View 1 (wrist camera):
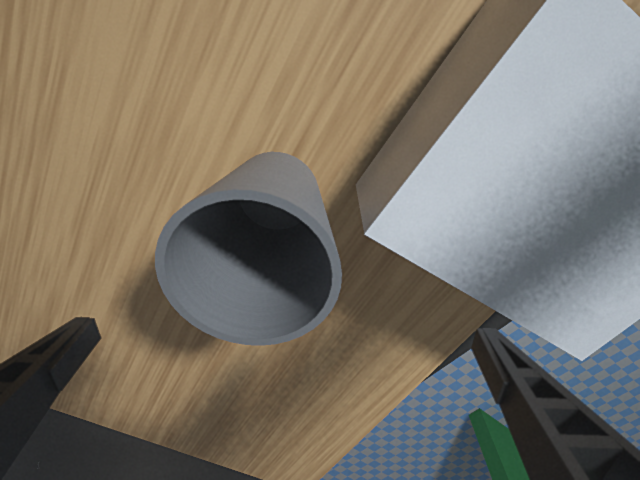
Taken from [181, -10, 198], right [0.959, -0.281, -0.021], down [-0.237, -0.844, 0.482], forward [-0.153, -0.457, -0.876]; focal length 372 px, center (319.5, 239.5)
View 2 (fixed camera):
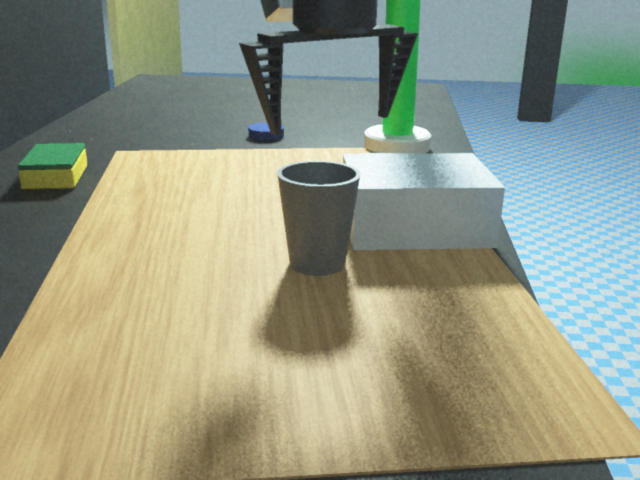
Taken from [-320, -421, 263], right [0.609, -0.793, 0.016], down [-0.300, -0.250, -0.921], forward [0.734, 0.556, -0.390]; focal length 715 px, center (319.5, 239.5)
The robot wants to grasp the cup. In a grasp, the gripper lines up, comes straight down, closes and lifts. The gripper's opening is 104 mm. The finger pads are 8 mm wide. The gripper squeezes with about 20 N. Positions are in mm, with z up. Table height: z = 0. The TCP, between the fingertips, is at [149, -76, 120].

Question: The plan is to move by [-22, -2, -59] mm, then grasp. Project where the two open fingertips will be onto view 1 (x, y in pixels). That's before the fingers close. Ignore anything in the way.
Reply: [132, 246] and [373, 252]

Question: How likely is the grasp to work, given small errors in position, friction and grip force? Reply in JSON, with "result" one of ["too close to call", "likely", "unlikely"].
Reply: {"result": "likely"}

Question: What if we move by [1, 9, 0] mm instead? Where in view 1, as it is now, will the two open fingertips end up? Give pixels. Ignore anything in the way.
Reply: [82, 301] and [473, 312]

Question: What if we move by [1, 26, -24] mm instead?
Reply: [96, 208] and [441, 217]

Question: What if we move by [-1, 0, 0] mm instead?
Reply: [94, 328] and [467, 339]
